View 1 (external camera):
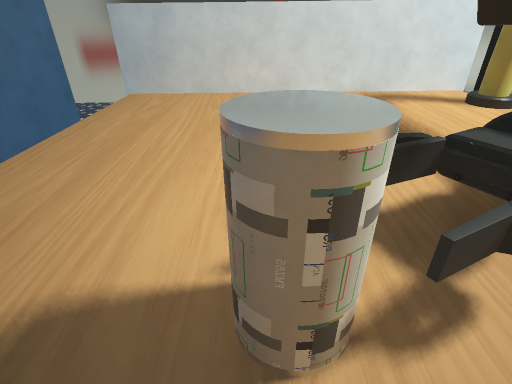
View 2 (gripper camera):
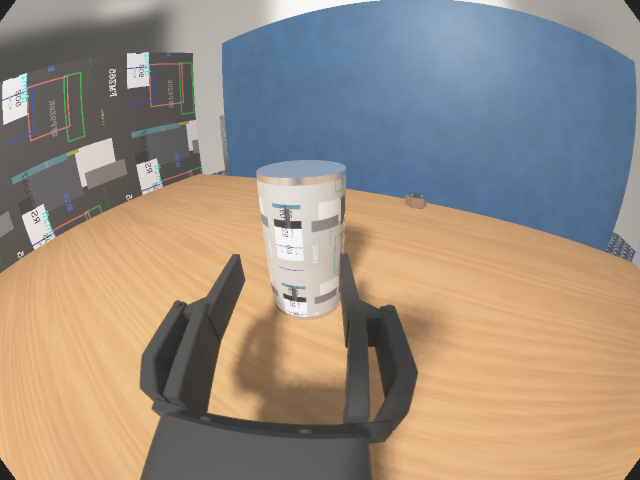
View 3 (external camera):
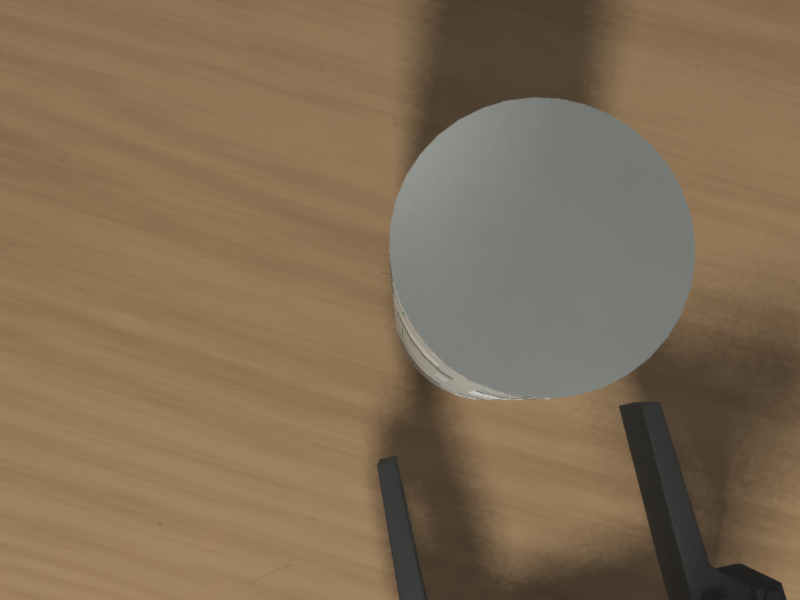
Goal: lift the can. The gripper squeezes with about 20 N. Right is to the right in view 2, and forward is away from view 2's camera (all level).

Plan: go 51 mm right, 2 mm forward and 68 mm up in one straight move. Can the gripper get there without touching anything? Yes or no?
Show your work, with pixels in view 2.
Path of the gripper's tip: (289, 268) to (370, 167)
Height above the table: 62 mm to 129 mm
Nothing is in the way.
Answer: Yes
